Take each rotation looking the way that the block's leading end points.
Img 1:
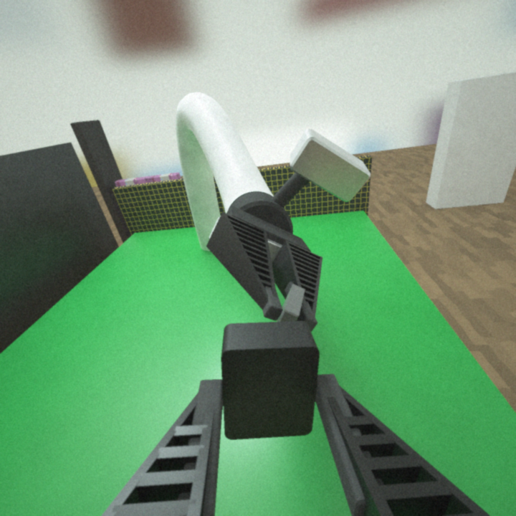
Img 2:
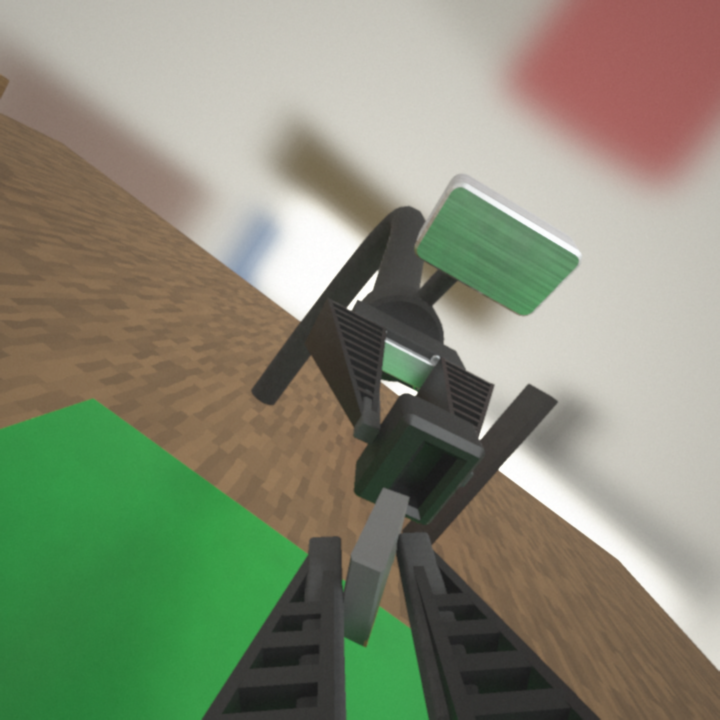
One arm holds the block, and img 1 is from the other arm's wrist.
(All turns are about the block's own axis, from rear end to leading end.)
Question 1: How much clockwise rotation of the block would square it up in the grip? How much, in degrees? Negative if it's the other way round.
-10
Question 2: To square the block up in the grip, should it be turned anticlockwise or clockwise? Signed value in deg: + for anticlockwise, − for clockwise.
10
